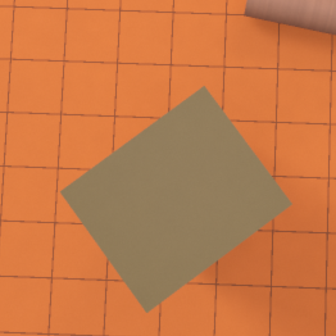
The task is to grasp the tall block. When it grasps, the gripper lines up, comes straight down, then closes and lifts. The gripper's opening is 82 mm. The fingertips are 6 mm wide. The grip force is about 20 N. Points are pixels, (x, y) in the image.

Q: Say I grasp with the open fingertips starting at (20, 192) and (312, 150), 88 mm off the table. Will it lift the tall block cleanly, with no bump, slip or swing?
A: Yes
